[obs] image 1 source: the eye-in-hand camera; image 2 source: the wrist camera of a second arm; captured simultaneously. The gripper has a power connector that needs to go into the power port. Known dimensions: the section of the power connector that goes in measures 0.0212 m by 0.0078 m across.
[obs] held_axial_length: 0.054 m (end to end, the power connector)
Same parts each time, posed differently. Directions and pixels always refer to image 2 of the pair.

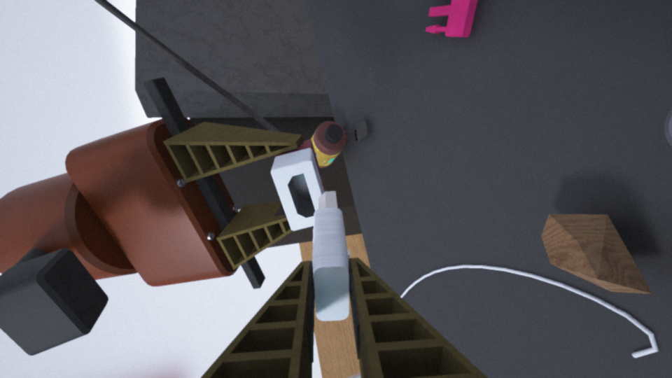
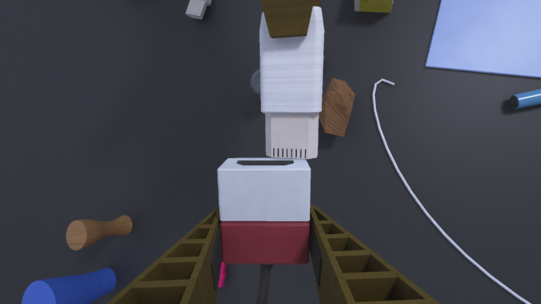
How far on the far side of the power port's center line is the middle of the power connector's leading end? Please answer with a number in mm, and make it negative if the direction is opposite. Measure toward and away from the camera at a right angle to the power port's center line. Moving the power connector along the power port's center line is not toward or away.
9.7

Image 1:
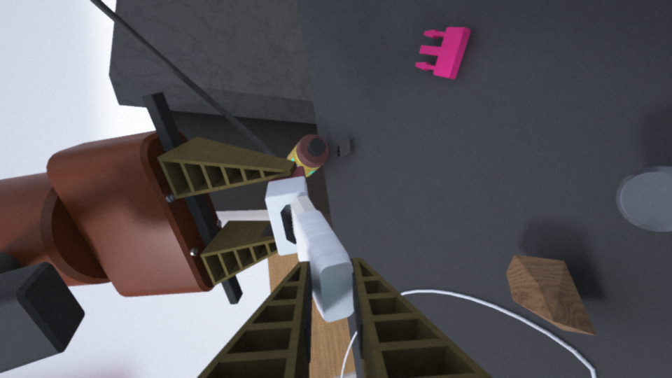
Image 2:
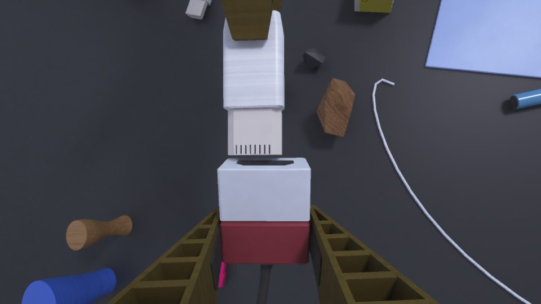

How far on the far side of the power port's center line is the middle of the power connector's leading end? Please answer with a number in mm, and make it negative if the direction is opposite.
4.9

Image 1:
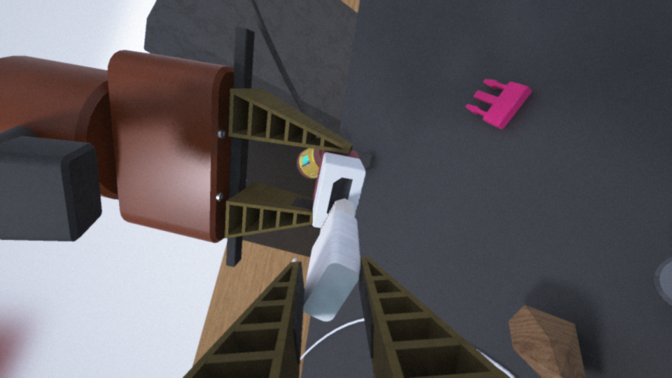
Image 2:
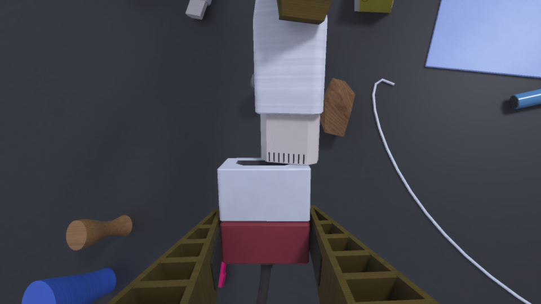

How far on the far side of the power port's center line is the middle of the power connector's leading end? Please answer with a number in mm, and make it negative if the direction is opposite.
0.3

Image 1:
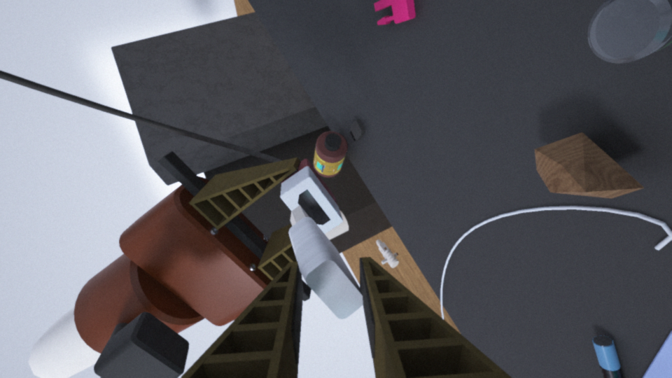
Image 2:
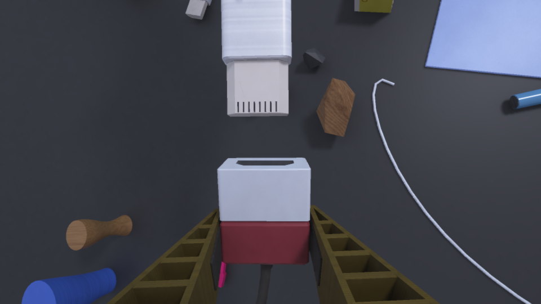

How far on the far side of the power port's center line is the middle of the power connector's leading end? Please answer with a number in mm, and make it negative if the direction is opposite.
-3.7

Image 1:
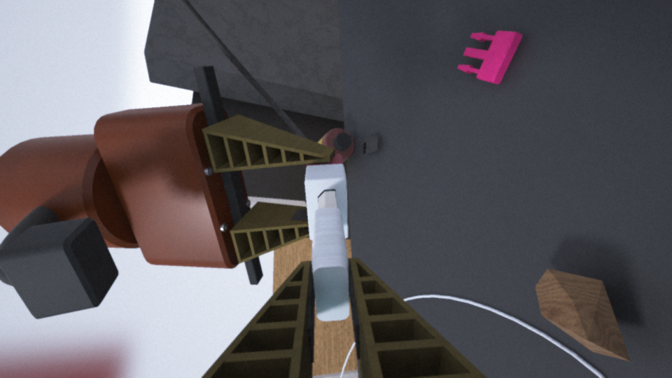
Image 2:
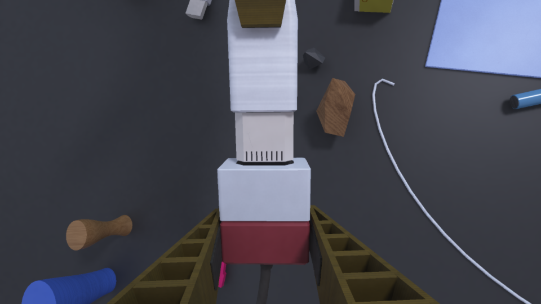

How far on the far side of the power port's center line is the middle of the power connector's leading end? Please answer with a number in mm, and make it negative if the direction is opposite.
0.0
